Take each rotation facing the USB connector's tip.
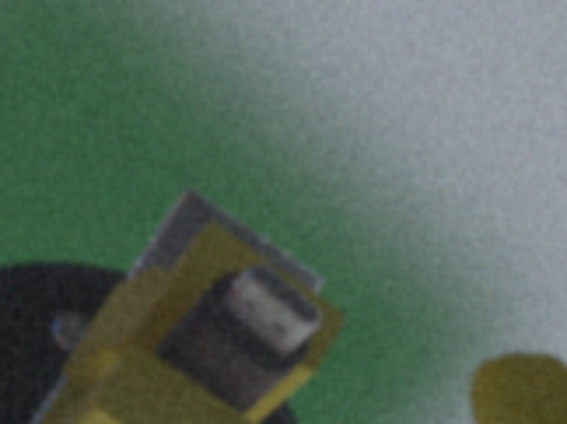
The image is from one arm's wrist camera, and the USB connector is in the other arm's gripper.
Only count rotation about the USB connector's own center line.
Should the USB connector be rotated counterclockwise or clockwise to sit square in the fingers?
counterclockwise
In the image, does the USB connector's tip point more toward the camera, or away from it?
toward
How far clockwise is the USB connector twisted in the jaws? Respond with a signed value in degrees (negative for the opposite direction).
7
